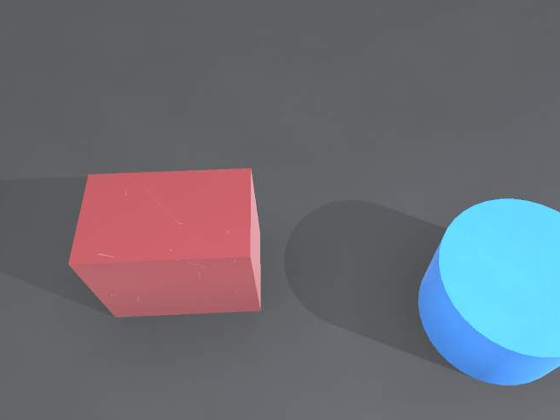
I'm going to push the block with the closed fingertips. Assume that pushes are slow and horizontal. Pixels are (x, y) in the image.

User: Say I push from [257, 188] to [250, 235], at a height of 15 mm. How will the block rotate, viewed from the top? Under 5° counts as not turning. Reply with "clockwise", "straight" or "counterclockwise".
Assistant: clockwise
